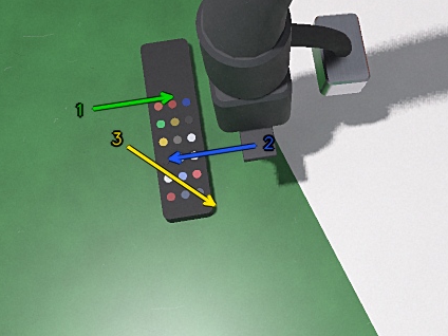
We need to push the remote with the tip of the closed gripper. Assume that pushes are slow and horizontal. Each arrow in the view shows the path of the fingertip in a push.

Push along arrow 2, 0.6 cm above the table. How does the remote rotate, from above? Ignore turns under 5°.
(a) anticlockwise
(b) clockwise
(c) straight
b
